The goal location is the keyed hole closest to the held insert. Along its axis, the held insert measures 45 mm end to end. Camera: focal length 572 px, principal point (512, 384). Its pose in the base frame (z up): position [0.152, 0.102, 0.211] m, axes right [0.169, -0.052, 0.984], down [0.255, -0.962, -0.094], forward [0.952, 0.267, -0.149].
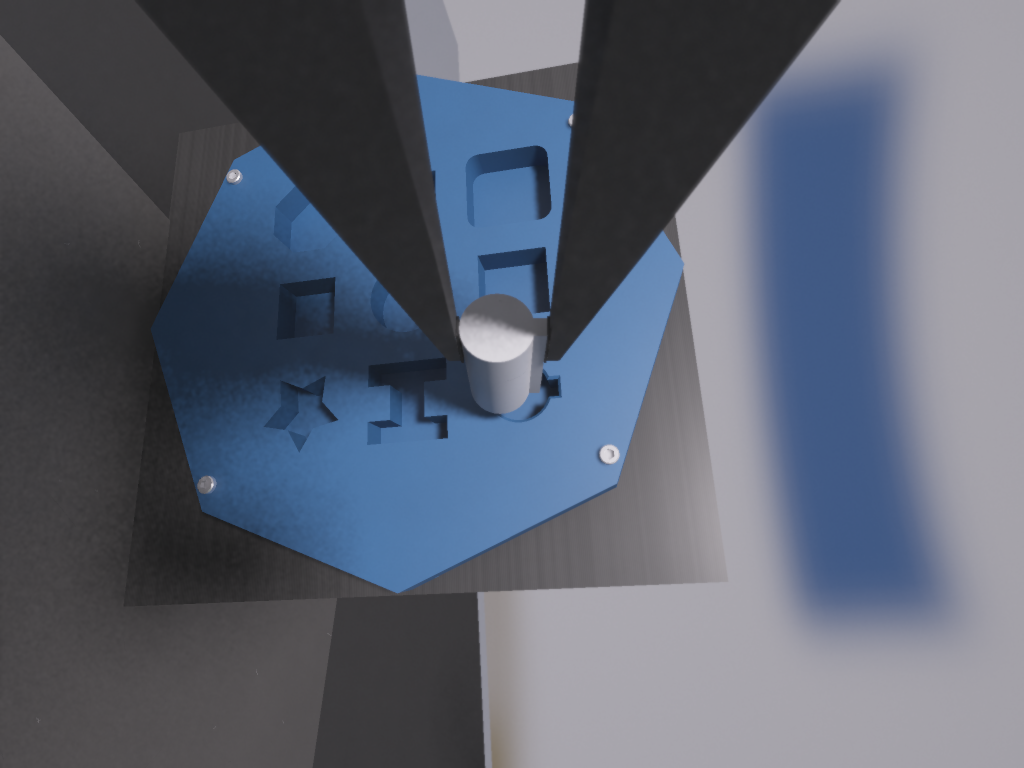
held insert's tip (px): (500, 385)
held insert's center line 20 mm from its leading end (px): (499, 363)
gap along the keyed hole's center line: 8.6 mm
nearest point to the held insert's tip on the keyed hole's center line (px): (515, 384)
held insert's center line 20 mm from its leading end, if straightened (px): (488, 369)
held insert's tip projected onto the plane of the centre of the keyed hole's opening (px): (504, 391)
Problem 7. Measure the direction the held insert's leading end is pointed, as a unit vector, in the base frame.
[0.98, -0.08, -0.17]
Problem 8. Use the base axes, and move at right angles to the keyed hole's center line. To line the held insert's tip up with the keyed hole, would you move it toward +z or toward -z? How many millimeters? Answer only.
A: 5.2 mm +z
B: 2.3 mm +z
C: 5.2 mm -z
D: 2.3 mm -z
A
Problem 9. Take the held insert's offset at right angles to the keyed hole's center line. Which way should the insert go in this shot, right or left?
It should go right.
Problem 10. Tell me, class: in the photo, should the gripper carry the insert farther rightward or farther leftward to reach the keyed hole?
It should carry it farther rightward.
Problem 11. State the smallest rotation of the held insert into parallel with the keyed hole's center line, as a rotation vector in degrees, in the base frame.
[0, -10, 5]
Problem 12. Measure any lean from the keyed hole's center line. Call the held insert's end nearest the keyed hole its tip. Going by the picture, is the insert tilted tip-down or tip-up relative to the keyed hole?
tip-down
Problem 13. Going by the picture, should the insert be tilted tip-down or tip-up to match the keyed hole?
tip-up
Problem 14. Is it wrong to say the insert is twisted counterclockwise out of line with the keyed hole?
Yes
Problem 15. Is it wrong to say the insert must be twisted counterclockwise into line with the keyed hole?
No
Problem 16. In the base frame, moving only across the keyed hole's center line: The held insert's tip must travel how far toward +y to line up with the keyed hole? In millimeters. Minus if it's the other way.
0.0
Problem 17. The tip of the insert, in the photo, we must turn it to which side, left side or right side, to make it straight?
right
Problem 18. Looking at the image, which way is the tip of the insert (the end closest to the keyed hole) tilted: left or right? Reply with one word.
left
